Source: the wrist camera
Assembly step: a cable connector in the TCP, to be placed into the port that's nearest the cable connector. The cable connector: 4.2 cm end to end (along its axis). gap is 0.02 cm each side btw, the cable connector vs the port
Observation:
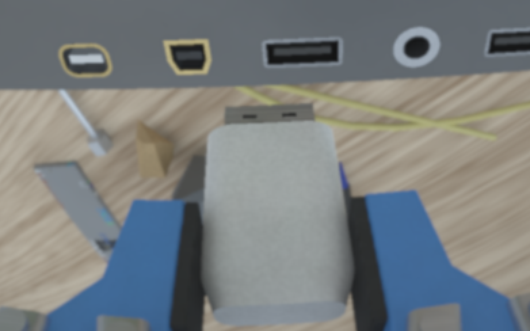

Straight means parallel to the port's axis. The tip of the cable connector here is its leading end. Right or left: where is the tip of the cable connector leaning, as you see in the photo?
left

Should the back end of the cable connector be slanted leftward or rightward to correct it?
It should be slanted leftward.

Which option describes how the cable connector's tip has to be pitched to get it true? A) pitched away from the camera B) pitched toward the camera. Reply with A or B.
A

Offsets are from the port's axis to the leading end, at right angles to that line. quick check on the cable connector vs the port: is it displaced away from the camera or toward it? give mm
toward the camera, 2.8 mm

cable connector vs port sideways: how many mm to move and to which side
7.3 mm, right

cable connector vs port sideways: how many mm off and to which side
7.3 mm, left

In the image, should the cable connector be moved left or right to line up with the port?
Right

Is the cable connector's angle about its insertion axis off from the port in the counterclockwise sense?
No.
